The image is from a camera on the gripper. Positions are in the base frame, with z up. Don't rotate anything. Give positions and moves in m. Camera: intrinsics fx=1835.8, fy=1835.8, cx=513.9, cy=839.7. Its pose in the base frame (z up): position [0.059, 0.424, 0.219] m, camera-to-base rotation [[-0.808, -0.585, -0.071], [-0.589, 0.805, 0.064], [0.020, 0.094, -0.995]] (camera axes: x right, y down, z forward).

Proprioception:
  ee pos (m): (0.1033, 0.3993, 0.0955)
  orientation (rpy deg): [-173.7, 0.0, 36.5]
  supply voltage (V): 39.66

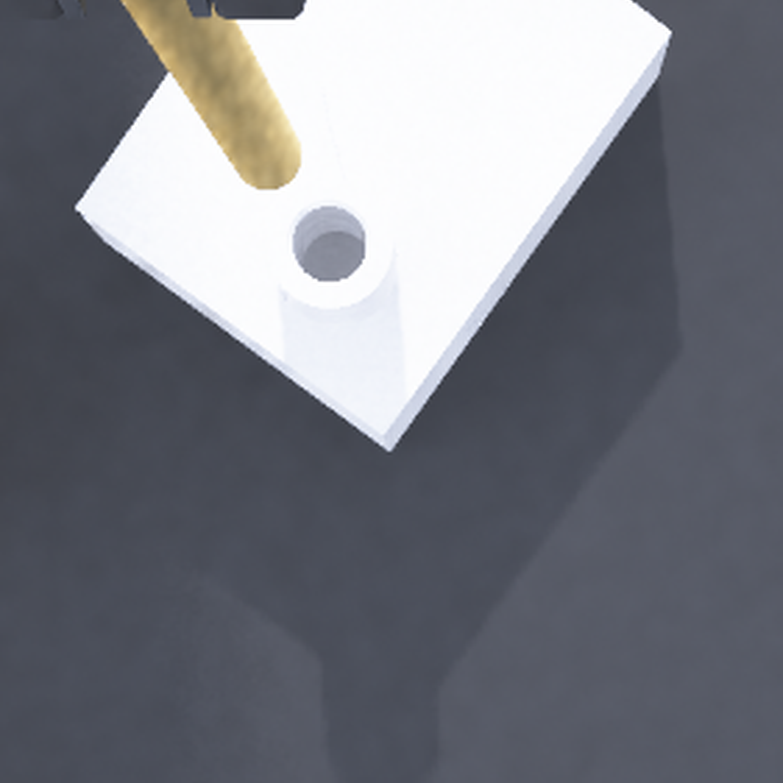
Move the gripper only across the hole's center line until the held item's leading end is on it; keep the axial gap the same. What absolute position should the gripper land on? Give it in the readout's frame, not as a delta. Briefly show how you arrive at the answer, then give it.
Now at (0.1033, 0.3993, 0.0955)
Move by (-0.0027, -0.0011, 0.0000)
x: 0.1033 - 0.0027 = 0.1006
y: 0.3993 - 0.0011 = 0.3982
z: 0.0955 + 0.0000 = 0.0955
So: (0.1006, 0.3982, 0.0955)
